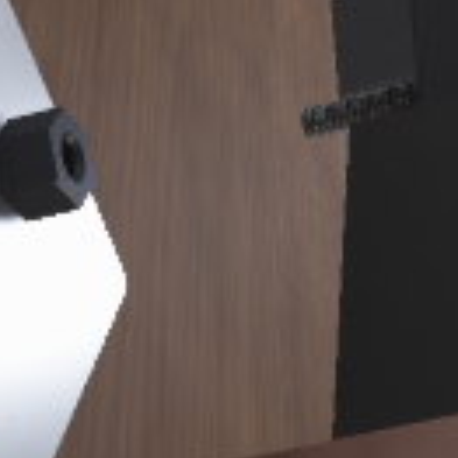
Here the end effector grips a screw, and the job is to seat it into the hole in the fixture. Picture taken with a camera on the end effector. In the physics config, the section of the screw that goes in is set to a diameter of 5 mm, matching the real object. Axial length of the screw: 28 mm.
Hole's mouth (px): (73, 156)
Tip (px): (307, 124)
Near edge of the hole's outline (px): (65, 158)
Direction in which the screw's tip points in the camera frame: [-0.93, 0.24, 0.28]
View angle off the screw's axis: 69°
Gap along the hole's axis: 36 mm
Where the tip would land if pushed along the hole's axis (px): (83, 178)
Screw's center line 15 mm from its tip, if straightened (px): (404, 100)
